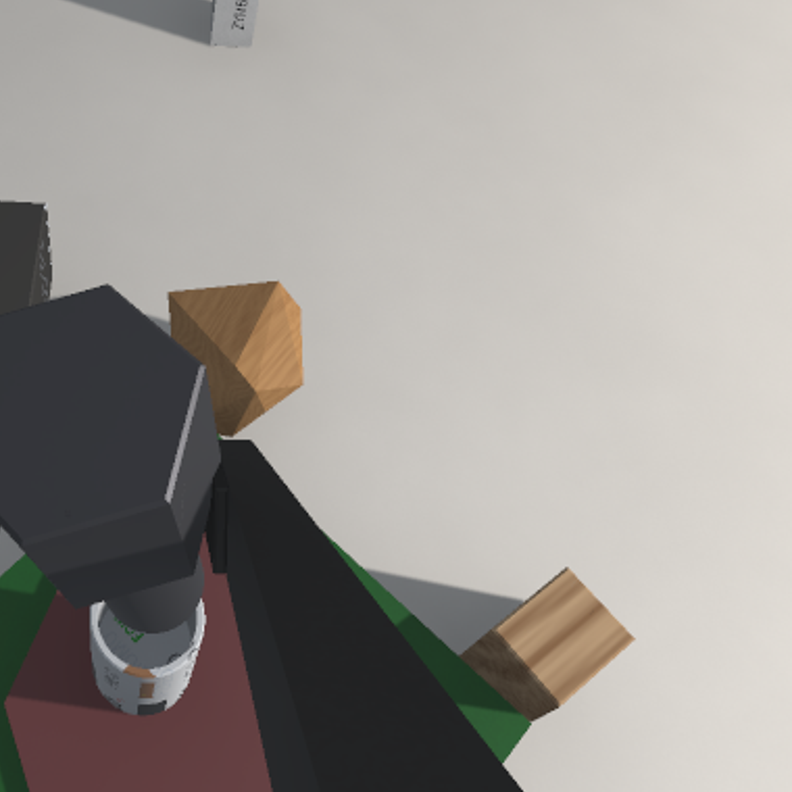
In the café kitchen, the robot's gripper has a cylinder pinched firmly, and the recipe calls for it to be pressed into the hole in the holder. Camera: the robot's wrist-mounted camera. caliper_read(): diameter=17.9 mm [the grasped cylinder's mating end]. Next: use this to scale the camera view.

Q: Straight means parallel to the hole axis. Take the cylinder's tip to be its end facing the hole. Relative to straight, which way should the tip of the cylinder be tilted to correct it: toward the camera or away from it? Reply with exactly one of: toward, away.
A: toward
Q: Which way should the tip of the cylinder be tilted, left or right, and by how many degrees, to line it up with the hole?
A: Left, 8 degrees
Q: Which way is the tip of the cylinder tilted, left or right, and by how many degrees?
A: Right, 8 degrees
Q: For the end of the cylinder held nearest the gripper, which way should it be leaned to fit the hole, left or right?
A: right
